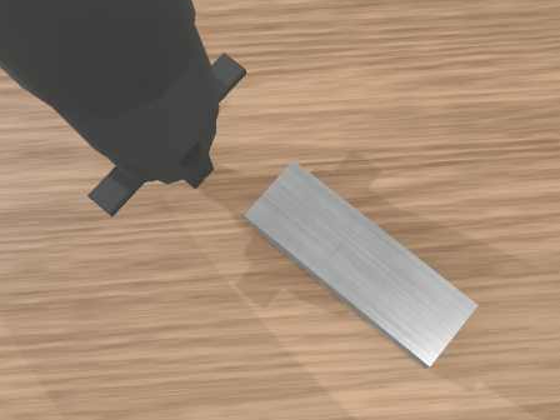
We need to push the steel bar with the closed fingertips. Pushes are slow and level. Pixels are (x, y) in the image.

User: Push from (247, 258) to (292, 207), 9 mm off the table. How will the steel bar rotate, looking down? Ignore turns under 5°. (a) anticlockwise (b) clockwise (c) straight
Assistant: b
